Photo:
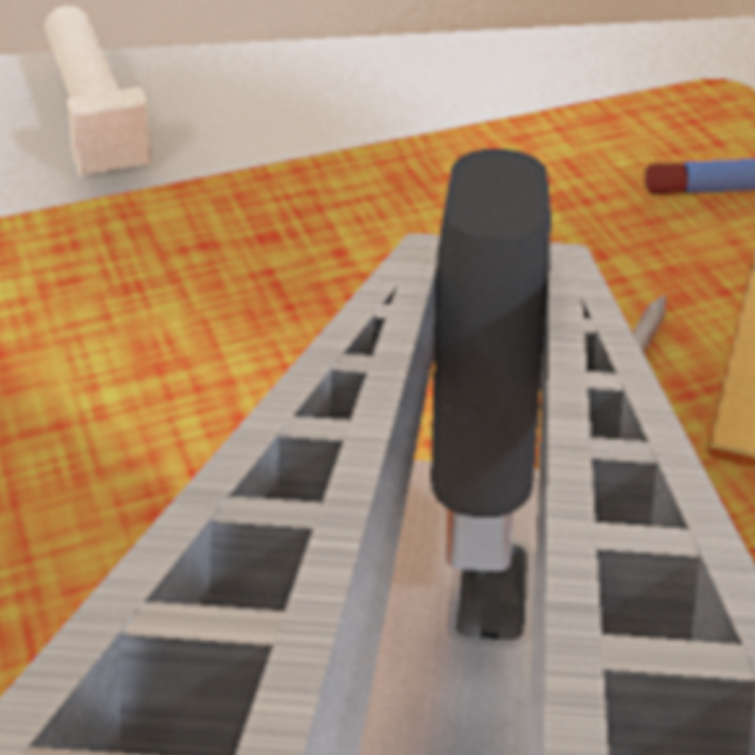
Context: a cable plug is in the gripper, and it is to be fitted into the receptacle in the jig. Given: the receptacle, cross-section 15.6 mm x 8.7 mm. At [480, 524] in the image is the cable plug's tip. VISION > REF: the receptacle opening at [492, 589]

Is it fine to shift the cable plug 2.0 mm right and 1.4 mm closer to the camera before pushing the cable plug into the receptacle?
Yes. It's already straight, so go ahead.
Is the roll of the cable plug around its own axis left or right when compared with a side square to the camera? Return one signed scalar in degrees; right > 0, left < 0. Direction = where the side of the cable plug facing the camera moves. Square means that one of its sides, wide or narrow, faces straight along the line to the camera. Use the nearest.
-2
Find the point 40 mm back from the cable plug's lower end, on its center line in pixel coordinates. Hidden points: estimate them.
[493, 263]
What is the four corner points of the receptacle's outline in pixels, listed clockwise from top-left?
[463, 540], [529, 545], [524, 642], [453, 637]
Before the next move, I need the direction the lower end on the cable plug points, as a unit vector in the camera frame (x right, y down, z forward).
[-0.05, 0.88, 0.47]
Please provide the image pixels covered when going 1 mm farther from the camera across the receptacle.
6.2
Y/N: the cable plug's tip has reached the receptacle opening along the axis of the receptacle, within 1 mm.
no
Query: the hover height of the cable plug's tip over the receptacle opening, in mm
9.6 mm
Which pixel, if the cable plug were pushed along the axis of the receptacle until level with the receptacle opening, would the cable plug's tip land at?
[477, 580]
